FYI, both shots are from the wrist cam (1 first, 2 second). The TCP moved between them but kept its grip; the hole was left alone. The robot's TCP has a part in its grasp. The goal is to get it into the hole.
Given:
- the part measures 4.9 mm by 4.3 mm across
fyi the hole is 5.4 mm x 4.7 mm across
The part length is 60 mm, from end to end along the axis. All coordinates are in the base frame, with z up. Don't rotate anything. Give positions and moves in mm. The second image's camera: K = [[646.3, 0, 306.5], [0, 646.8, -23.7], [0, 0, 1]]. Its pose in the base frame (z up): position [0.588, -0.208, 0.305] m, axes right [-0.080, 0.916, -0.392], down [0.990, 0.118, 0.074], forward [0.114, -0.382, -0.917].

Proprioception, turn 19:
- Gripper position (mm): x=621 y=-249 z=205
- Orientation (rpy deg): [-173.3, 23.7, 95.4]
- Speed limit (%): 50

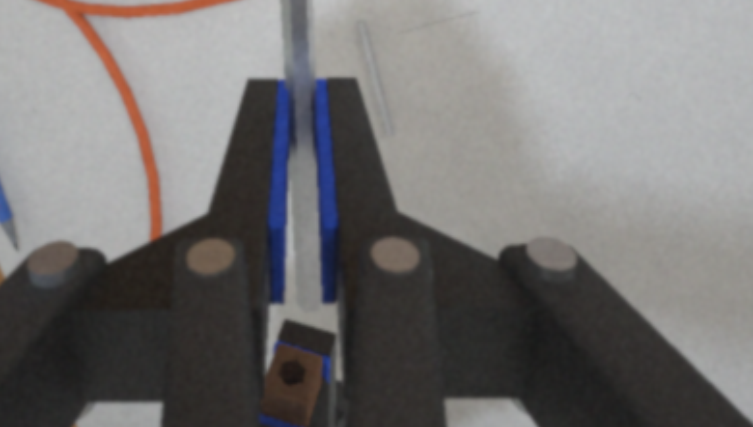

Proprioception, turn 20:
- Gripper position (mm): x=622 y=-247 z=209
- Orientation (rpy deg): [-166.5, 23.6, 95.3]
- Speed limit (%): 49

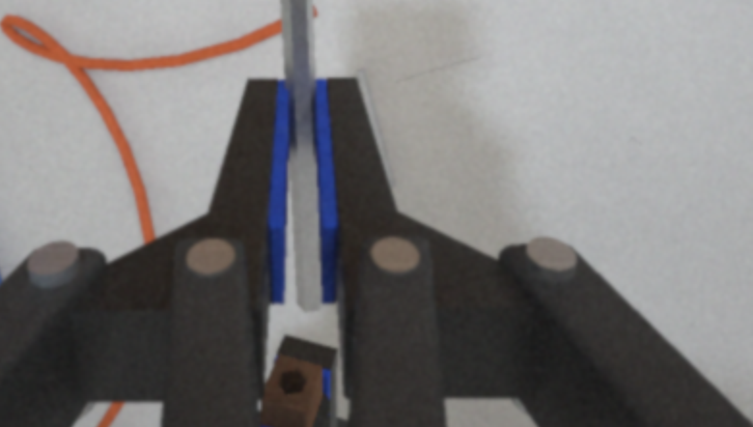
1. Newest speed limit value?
49%
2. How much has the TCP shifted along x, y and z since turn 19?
x=1 y=2 z=4
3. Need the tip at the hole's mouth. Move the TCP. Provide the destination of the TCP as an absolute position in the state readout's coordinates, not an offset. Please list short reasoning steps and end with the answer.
Now at x=622 y=-247 z=209
Move by x=16 y=-3 z=-1
x: 622 + 16 = 638
y: -247 - 3 = -250
z: 209 - 1 = 208
Final answer: x=638 y=-250 z=208
